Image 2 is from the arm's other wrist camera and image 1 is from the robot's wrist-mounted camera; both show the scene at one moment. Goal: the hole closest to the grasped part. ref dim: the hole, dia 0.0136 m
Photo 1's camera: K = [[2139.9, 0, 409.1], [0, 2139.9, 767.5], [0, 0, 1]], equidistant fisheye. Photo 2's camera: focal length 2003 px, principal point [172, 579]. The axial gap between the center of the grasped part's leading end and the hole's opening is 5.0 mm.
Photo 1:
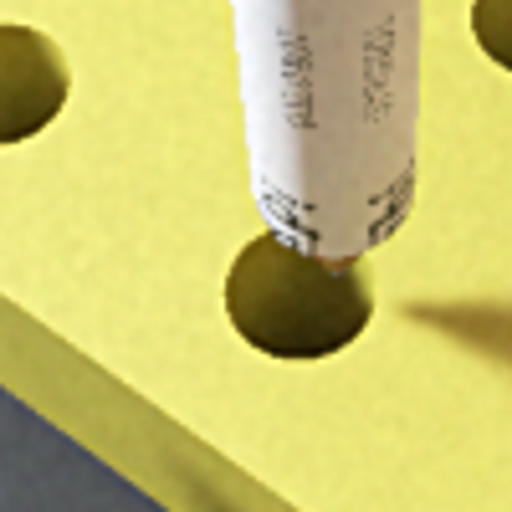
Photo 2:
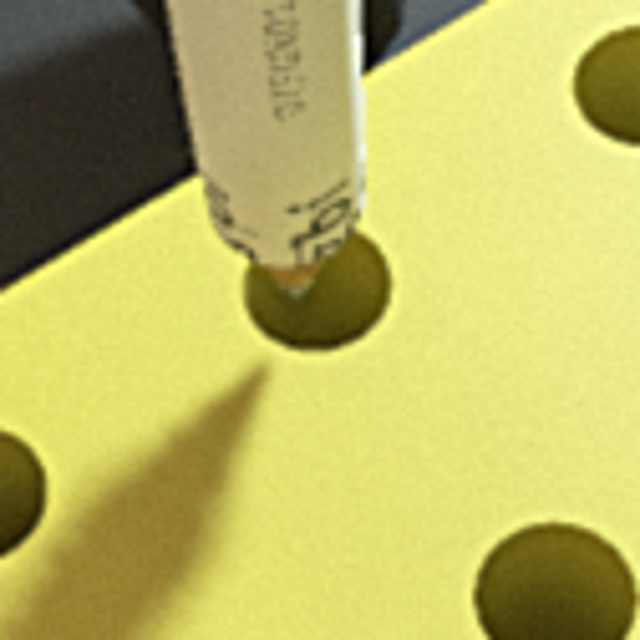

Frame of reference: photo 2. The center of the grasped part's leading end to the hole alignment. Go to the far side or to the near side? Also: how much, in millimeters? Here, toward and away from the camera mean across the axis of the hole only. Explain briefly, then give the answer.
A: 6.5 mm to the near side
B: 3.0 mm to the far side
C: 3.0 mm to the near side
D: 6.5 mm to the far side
Photo 2: bottom at [297, 289], hole at [316, 286]
Photo 1: bottom at [338, 269], hole at [300, 291]
Let g be the gap along the axis, d the offset away from photo 2's camera, and s the offset to the right in photo 2
s ≈ -1.8 mm
In photo 2 it looks -0.1 mm out along the axis: 0.5 g + 0.87 d + 0.01 s = -0.1
In photo 1 it looks 1.4 mm out along the axis: 0.42 g - 0.27 d + 0.86 s = 1.4
Solving: g = 5.1 mm, d = -3.0 mm
Final answer: B
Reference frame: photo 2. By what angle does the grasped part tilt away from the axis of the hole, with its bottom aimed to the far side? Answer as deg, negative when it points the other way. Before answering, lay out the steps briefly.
If it were straight, the grasped part would be seen about 30° from end-on
It's seen about 29° from end-on
Its upper end leans 30 - 29 = 1° to the near side, so its bottom points to the far side
Final answer: 1
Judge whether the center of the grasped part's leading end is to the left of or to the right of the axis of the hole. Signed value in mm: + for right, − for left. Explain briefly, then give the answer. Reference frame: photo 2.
Bottom at [297, 289], hole at [316, 286]
Gap along the axis ≈ 5.0 mm
Pushed straight in, it lands at [300, 317]
Its miss has a component of 19.7 px left
Scale that way ≈ 11.24 px/mm
Offset = 19.7 / 11.24 = 1.8 mm
Final answer: -1.8
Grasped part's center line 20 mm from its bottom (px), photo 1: [334, 158]
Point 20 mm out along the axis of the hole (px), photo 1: [288, 185]
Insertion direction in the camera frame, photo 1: [0.00, 0.21, 0.98]
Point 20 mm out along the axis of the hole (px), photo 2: [304, 161]
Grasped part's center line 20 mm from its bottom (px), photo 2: [282, 164]
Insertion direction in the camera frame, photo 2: [0.11, 0.37, 0.92]
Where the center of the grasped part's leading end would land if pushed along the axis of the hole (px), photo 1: [339, 294]
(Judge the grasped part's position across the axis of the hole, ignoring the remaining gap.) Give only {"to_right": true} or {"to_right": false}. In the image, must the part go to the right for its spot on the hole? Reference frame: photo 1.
{"to_right": false}
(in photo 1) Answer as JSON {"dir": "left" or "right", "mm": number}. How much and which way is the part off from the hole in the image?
{"dir": "right", "mm": 3.4}
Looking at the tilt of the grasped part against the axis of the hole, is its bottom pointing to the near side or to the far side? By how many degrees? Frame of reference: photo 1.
0°
